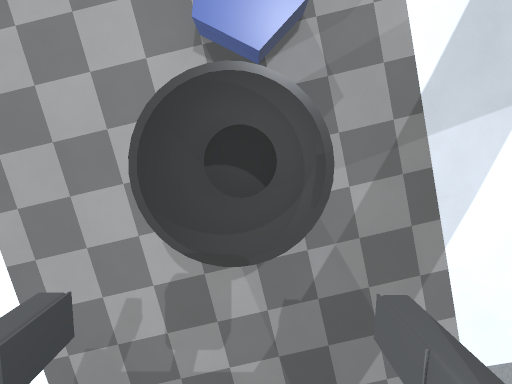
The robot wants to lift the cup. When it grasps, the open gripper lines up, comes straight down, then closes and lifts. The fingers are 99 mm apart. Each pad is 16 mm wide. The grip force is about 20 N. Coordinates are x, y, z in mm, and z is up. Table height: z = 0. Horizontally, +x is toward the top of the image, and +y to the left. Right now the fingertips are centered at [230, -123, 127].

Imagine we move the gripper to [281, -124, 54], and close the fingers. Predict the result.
It's held firmly, and lifts cleanly.

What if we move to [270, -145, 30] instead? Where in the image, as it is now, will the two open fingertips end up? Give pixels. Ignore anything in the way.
[193, 172] and [350, 174]

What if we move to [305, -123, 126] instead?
[55, 75] and [386, 81]

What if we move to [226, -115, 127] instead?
[48, 325] and [349, 327]
